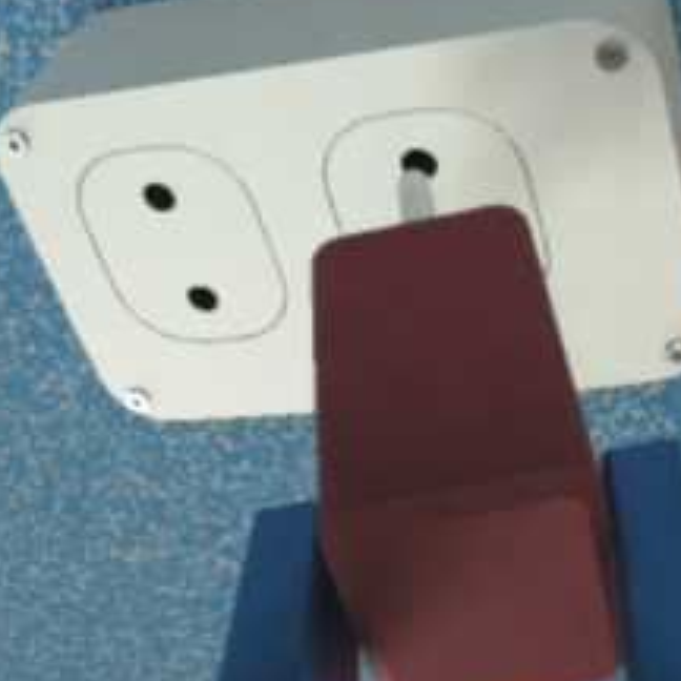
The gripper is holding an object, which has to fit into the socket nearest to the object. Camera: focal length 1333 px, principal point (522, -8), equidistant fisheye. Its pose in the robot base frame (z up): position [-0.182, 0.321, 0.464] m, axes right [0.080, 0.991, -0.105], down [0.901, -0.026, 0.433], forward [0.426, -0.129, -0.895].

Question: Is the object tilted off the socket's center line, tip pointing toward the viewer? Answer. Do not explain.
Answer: No
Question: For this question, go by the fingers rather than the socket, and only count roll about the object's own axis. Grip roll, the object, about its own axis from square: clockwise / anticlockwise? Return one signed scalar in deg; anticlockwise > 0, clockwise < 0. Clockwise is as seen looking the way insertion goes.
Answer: -4
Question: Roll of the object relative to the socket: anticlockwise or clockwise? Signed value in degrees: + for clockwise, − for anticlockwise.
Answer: +4
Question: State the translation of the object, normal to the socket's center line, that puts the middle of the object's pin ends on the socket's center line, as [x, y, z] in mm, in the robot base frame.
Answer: [2.5, -0.3, 0.0]
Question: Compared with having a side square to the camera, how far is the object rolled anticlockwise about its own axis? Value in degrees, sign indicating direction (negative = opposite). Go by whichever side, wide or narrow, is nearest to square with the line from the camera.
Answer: +4
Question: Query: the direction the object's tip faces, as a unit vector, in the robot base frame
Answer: [0.01, -0.25, -0.97]
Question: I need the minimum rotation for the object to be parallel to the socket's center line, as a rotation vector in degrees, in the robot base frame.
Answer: [15, 1, 0]
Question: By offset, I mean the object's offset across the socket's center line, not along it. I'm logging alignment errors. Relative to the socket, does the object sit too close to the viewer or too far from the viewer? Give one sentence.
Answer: It sits too close to the viewer.
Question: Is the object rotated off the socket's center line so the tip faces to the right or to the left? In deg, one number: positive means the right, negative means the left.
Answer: -14
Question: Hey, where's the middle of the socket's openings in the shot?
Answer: (436, 220)
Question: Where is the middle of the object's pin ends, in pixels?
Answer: (427, 240)
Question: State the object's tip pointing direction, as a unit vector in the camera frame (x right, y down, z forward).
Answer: [-0.15, -0.40, 0.91]
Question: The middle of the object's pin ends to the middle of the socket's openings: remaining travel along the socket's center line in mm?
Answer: 8.3 mm
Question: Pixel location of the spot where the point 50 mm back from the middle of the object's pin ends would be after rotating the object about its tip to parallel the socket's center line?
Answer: (350, 516)
